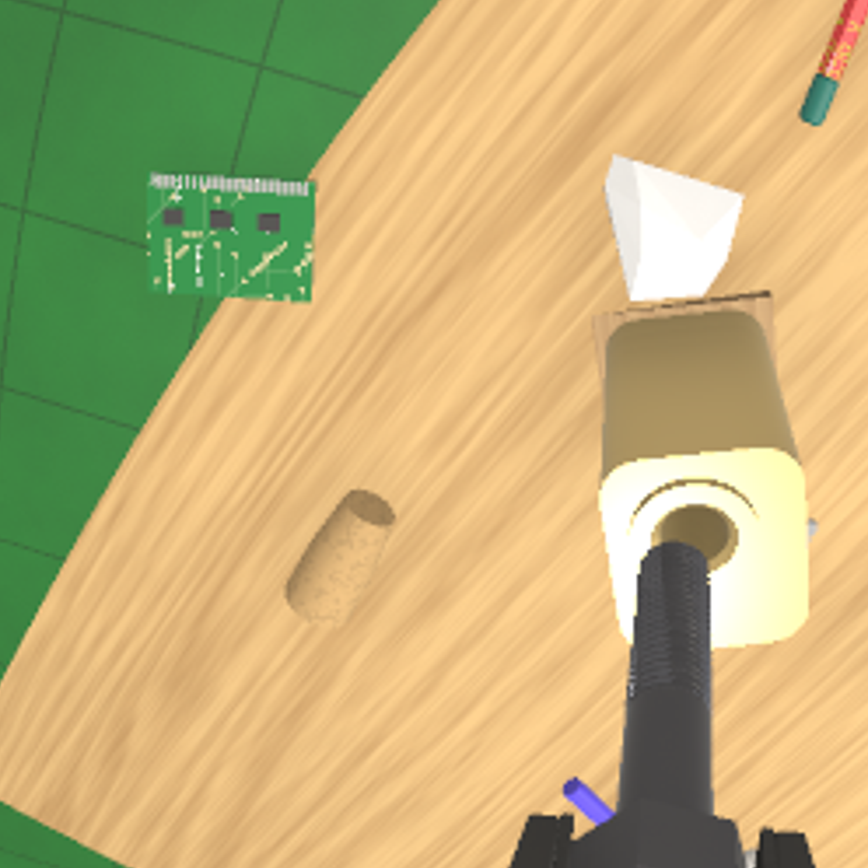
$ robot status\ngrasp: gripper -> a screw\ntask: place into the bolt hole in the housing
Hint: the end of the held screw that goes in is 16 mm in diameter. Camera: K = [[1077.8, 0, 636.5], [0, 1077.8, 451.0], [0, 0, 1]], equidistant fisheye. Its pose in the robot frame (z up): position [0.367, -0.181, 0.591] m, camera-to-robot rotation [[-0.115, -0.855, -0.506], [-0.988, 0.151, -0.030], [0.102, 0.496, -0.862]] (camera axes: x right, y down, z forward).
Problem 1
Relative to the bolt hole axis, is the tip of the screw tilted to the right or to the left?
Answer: right

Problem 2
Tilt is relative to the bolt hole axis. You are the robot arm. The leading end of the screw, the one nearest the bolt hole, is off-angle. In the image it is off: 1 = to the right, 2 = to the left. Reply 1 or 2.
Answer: 1

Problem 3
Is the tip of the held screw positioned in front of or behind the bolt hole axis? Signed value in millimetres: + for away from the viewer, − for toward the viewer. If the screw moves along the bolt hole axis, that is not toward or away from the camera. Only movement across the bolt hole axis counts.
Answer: -3.1

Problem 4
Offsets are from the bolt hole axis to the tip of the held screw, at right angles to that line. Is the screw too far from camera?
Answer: No

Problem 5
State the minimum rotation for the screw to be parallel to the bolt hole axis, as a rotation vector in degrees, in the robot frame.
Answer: [3, -6, 1]

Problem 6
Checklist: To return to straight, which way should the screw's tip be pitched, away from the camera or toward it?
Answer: The tip should be pitched 6° toward the camera.

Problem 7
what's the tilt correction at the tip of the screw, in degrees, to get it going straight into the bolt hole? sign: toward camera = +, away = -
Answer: +6°

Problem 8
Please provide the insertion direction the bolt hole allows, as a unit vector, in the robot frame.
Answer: [0.00, -0.09, -1.00]

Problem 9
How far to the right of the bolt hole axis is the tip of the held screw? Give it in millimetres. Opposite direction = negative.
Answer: -5.2

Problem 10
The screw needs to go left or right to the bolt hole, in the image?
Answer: Right

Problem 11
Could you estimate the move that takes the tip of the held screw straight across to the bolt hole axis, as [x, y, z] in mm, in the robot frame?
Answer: [-3.3, -5.1, 0.5]
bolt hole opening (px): (694, 540)
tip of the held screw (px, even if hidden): (673, 570)
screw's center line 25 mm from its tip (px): (671, 635)
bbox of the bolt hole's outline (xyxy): [659, 510, 730, 568]
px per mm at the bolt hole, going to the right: 4.3
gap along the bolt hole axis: 15.2 mm
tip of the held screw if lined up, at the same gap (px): (698, 580)
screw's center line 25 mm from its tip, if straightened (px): (678, 645)
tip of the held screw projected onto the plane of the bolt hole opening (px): (671, 531)
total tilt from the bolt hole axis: 7°
